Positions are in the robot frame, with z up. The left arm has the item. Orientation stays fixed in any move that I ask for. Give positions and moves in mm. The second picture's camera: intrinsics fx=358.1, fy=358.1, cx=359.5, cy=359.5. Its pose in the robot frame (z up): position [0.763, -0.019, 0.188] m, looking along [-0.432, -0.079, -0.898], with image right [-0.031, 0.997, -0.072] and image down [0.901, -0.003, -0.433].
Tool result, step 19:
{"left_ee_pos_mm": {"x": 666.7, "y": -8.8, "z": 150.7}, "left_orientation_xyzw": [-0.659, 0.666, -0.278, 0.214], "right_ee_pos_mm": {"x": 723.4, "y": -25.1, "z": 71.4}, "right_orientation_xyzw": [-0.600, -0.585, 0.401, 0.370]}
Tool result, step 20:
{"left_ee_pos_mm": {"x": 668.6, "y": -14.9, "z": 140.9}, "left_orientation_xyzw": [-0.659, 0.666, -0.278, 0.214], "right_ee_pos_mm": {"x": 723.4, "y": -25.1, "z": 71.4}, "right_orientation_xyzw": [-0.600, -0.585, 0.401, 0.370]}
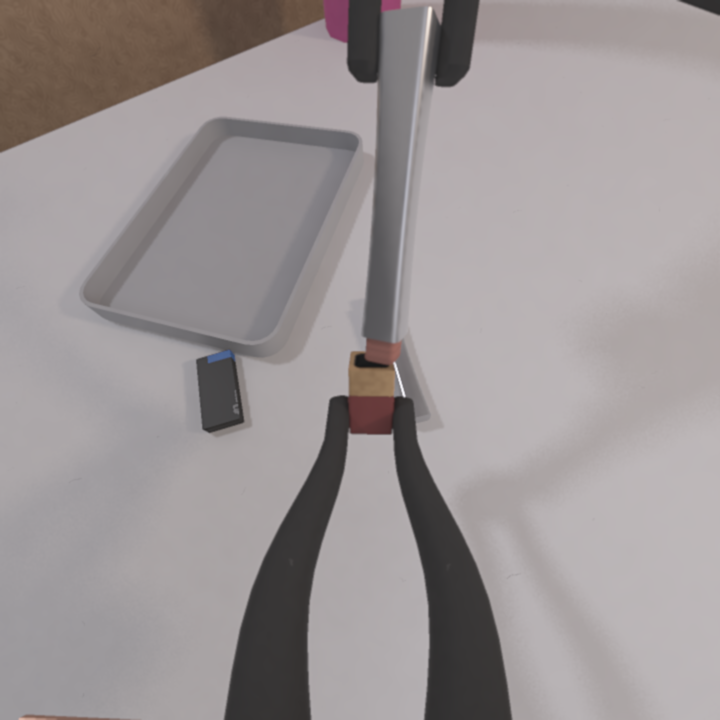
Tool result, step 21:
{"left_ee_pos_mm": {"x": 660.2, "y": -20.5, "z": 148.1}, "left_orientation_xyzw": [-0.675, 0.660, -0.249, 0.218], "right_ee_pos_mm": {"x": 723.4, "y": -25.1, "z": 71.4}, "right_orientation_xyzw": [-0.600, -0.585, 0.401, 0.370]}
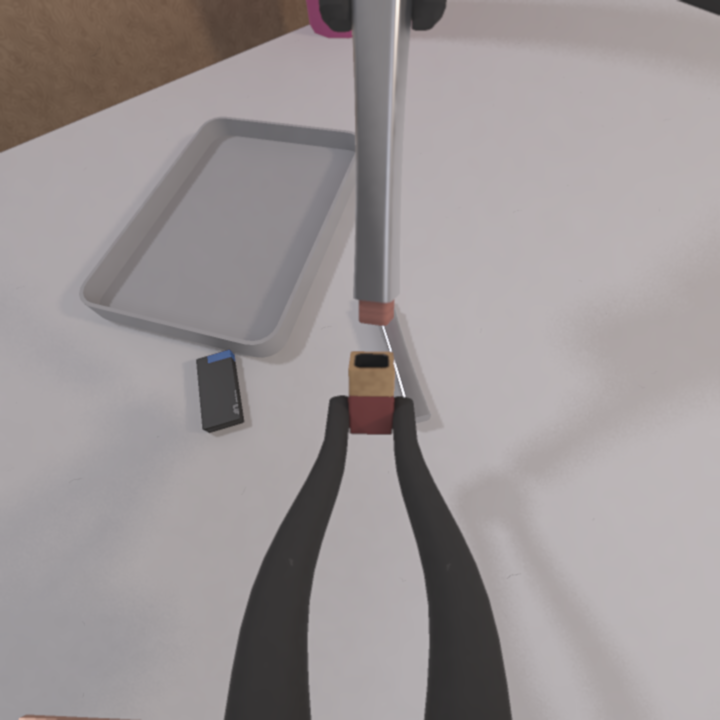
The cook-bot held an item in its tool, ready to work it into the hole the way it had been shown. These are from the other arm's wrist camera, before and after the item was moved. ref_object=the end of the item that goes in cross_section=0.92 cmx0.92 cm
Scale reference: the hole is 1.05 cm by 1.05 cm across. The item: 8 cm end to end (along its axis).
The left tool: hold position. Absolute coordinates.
{"x": 660.2, "y": -20.5, "z": 148.1}
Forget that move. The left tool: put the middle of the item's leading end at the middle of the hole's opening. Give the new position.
{"x": 670.0, "y": -22.2, "z": 139.6}
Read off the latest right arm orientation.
[-0.600, -0.585, 0.401, 0.370]
